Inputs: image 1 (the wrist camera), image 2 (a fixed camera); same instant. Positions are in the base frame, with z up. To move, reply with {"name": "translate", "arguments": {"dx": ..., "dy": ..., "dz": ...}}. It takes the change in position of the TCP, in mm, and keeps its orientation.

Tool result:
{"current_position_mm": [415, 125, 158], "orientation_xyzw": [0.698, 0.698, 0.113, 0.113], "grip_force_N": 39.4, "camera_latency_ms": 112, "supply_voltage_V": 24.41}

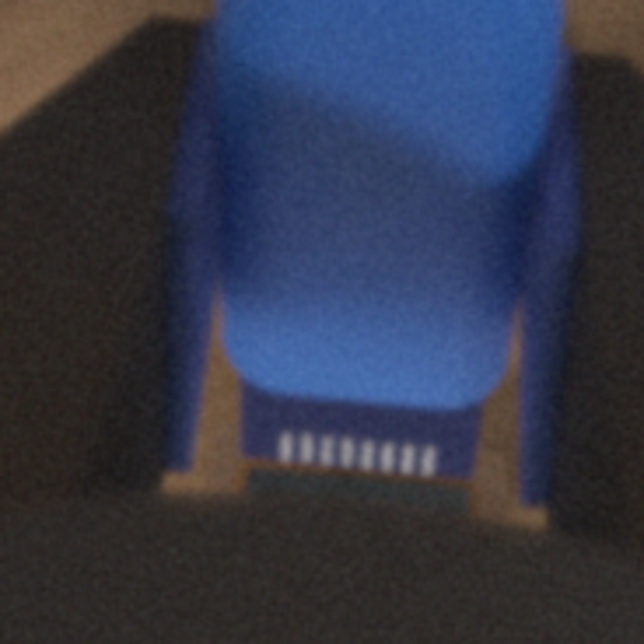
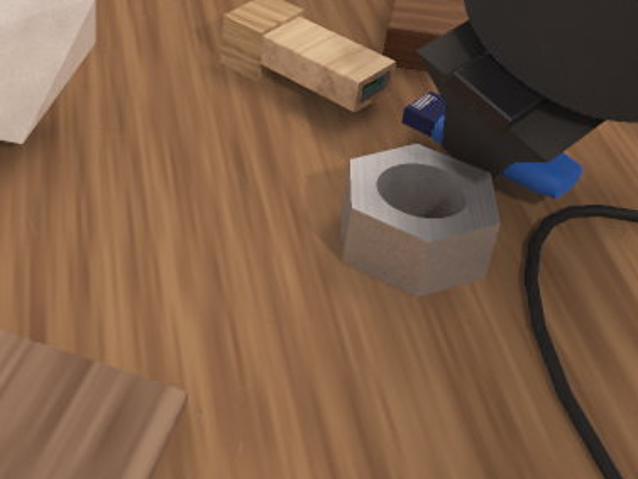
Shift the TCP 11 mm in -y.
{"name": "translate", "arguments": {"dx": 0, "dy": -11, "dz": 0}}
